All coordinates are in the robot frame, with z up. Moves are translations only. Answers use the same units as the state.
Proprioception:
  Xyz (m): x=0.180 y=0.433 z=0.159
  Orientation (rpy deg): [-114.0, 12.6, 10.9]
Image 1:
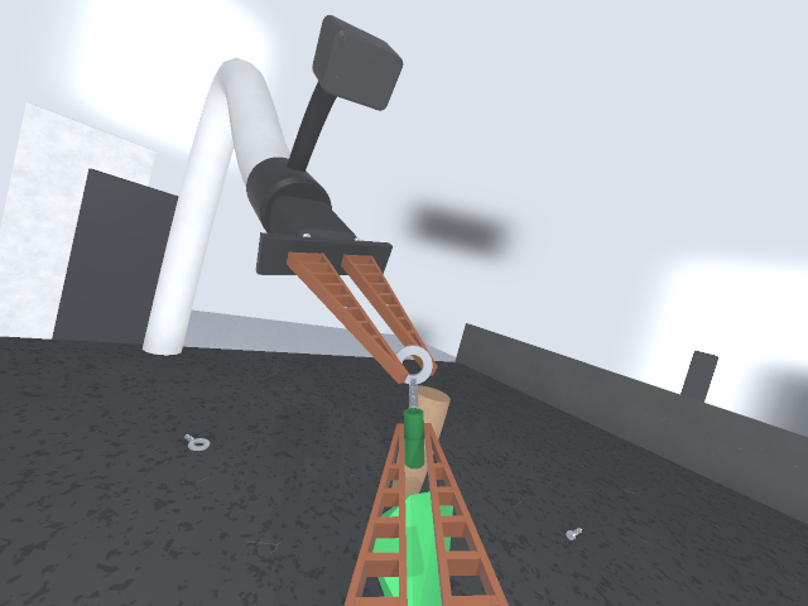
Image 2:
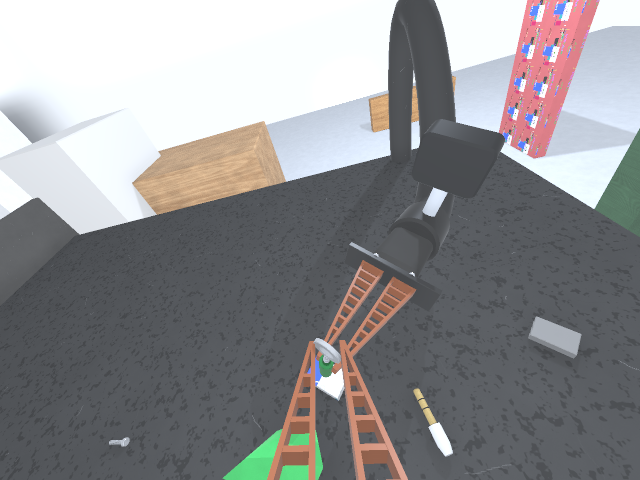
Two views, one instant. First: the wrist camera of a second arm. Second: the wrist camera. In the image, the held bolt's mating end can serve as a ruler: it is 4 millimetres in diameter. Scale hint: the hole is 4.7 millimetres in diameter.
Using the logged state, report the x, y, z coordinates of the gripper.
x=0.180 y=0.433 z=0.159
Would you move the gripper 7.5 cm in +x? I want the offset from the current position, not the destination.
x=0.075 y=0.000 z=0.000
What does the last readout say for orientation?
[-114.0, 12.6, 10.9]
